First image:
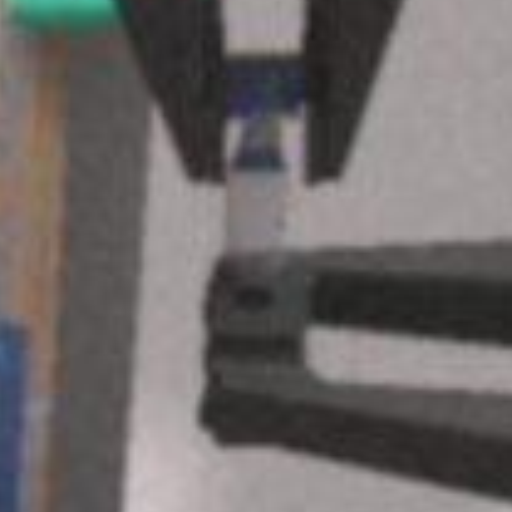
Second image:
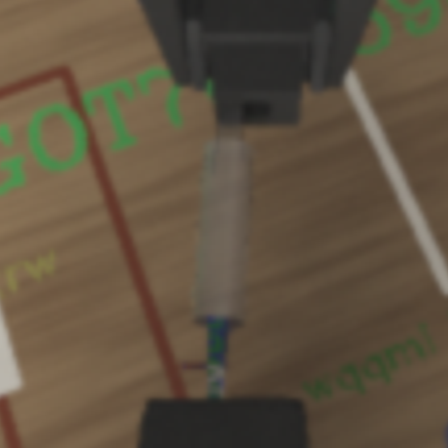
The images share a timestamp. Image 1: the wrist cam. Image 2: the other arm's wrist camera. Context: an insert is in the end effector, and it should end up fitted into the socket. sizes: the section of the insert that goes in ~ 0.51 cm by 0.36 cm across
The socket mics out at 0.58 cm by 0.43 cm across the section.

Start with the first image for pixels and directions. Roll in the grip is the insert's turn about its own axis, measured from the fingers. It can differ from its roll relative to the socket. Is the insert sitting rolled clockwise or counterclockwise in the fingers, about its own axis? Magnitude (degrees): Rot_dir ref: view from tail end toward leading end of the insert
Hard to tell from this view: somewhere between 22.0° clockwise and 13.0° counterclockwise. A closer look or another angle would help.

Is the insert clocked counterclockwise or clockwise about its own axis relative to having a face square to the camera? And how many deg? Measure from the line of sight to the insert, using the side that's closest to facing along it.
Can't tell exactly from this view: probably between 5.0° clockwise and 35.0° counterclockwise. I'd look again from closer, or from another side.

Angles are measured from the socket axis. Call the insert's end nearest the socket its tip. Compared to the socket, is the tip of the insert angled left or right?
Left.

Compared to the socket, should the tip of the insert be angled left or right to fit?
Right.

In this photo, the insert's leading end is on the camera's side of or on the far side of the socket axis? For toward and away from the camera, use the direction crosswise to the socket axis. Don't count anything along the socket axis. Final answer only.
far side

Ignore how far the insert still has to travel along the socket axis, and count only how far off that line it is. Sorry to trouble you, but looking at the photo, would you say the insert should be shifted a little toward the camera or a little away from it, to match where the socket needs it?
toward

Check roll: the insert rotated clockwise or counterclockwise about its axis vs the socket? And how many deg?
Hard to tell from this view: somewhere between 8.0° clockwise and 27.0° counterclockwise. I'd look again from closer, or from another side.

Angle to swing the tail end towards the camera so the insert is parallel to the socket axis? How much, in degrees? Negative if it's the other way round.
1.1

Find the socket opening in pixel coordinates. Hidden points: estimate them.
(254, 299)

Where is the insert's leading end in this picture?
(251, 278)

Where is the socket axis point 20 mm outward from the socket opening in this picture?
(250, 228)

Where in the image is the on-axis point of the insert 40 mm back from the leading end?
(262, 111)

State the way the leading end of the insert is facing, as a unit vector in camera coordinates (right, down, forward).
[-0.02, 0.62, 0.79]

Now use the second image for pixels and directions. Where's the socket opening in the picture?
(257, 109)

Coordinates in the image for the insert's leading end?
(230, 111)

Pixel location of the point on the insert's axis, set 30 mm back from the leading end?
(217, 334)

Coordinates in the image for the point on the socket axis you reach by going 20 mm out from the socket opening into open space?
(254, 254)

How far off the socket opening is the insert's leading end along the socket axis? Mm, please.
0.3 mm

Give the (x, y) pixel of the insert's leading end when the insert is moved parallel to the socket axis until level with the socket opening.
(230, 110)

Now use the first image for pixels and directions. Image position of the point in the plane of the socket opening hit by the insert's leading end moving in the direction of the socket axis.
(251, 279)
